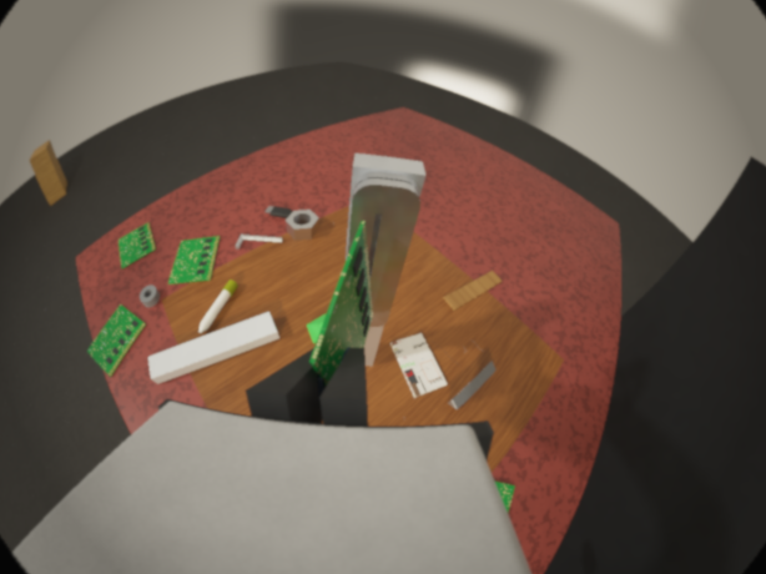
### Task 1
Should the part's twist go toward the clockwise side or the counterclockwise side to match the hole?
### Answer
clockwise

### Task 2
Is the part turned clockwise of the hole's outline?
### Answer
No.

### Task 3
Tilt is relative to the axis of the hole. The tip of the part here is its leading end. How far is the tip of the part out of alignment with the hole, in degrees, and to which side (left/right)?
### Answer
12 degrees, right

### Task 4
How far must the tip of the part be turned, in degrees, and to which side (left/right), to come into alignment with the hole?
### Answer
12 degrees, left

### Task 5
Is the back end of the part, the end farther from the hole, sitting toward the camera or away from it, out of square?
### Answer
Away from it

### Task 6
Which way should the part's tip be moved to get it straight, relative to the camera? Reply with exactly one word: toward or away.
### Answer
away
